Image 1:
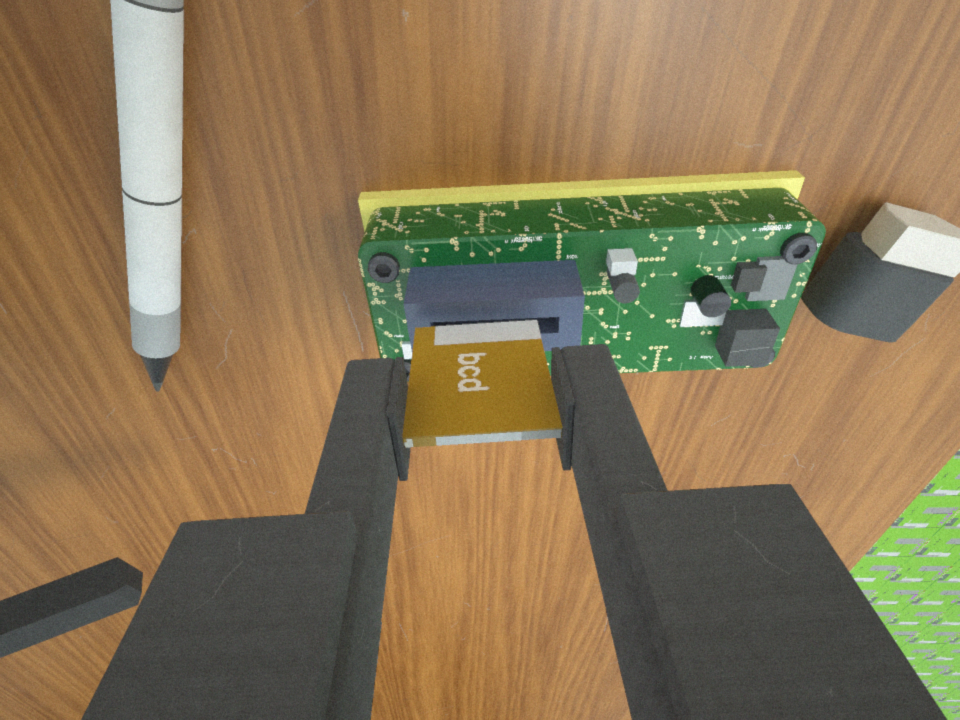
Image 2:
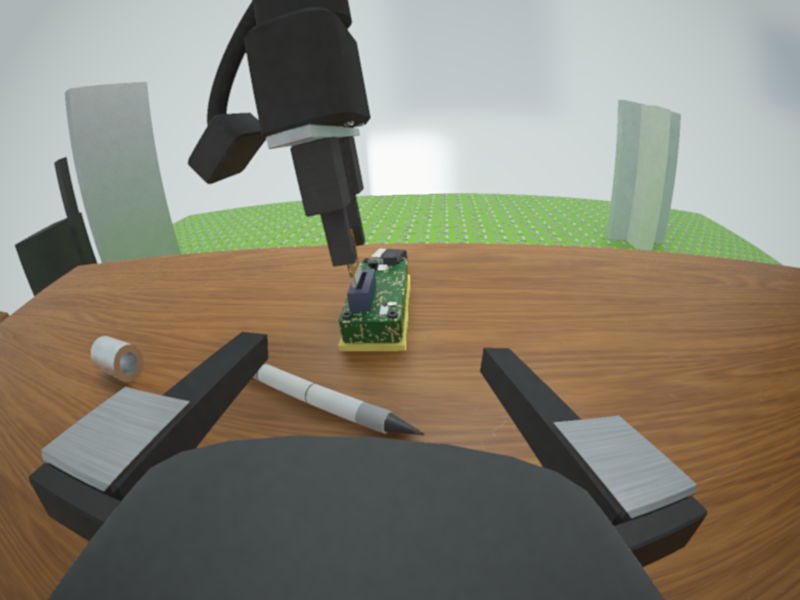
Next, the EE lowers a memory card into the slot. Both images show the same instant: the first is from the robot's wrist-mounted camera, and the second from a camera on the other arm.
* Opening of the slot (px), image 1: (494, 327)
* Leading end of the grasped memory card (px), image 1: (476, 327)
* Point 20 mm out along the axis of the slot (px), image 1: (497, 396)
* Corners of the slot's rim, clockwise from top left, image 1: (430, 322), (559, 316), (558, 333), (432, 338)
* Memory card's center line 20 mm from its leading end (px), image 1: (479, 389)
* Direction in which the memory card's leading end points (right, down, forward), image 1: [-0.04, -0.57, 0.82]
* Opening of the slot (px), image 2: (361, 280)
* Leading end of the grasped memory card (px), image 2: (357, 279)
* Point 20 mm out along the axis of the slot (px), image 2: (358, 252)
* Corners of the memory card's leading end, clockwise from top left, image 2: (359, 272), (361, 272), (355, 287), (352, 288)
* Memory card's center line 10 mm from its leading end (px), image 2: (354, 265)
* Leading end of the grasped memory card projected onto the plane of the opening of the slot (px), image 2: (357, 283)
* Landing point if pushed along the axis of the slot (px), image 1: (476, 320)

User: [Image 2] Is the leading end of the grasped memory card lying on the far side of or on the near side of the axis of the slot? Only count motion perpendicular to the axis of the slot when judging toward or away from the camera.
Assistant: Near side

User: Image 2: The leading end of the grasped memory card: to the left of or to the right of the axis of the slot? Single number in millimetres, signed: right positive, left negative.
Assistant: -3

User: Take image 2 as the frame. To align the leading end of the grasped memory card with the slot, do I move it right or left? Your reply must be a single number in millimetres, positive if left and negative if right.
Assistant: -3

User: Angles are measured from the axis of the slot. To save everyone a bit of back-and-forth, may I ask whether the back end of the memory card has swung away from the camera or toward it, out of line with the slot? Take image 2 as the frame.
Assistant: Away

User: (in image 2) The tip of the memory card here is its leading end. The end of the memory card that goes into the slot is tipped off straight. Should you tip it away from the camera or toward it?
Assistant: away

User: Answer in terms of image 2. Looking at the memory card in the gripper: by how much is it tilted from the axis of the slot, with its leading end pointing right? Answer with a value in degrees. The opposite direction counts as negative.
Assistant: 5

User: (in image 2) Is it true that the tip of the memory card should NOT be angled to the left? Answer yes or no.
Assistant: no
